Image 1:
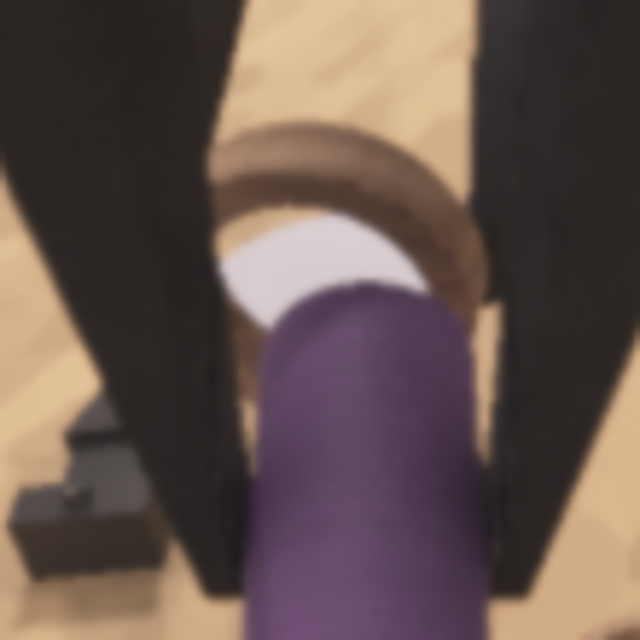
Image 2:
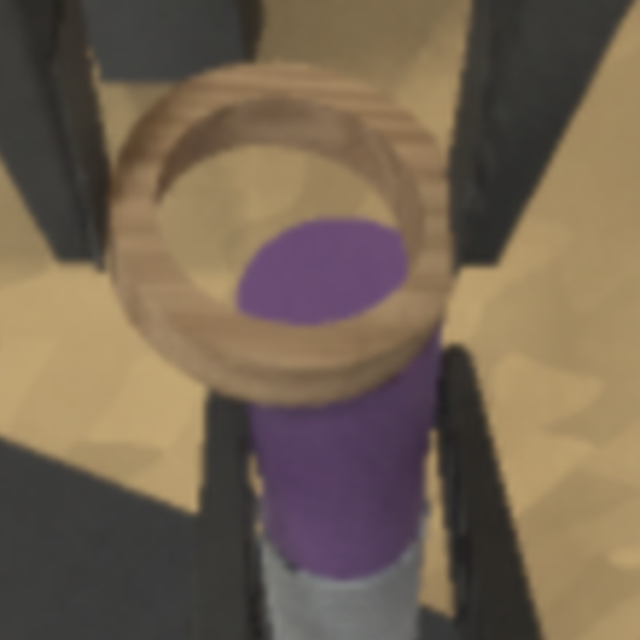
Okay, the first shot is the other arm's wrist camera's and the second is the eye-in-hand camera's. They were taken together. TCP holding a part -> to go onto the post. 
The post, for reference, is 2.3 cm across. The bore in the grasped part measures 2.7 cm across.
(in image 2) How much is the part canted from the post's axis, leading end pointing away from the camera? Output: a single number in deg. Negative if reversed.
1
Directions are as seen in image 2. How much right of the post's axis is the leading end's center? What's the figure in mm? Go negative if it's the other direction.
-6.1
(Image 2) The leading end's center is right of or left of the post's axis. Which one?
Left
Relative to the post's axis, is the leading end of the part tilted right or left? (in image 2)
Left
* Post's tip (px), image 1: (368, 368)
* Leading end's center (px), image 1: (314, 312)
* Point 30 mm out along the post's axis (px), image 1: (370, 193)
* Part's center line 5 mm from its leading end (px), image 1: (323, 282)
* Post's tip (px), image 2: (339, 303)
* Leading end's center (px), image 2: (279, 251)
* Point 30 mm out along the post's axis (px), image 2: (337, 132)
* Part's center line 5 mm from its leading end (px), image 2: (286, 225)
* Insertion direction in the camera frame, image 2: [0.05, 0.47, 0.88]
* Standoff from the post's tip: 9.9 mm
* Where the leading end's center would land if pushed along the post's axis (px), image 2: (283, 301)
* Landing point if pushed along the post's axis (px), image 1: (311, 373)
